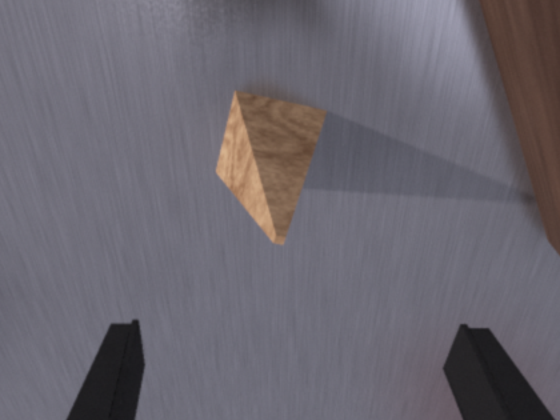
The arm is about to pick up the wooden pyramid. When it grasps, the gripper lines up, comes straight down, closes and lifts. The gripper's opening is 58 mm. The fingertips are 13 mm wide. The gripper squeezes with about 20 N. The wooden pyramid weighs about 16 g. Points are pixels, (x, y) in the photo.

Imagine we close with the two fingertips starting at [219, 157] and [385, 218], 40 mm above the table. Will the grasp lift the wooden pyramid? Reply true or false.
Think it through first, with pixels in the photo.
Way in: clear.
The fingers overlap it by 20 mm from their tips.
Width at the pads: 13 mm
Once gripped, the pads press on it about 15° from head-on.
Weight: about 16 g
Center of mass: [271, 163], 4 mm horizontally from the middle of where it's gripped
The pads can hold that.
Answer: true
